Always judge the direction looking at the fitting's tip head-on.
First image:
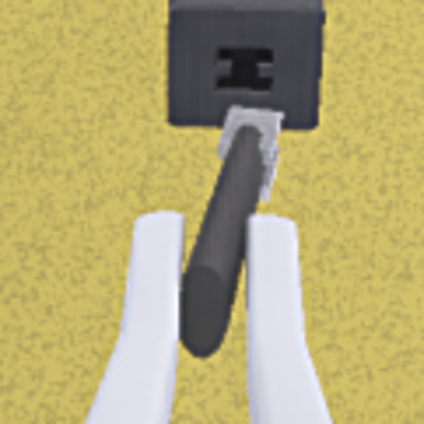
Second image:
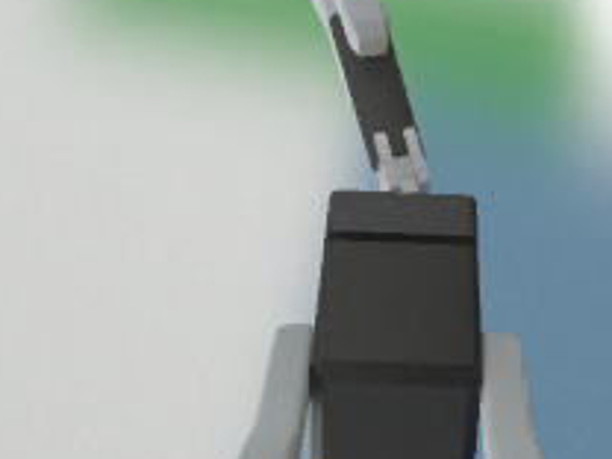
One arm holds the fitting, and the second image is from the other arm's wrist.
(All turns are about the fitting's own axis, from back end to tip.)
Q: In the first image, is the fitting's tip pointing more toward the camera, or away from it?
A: away
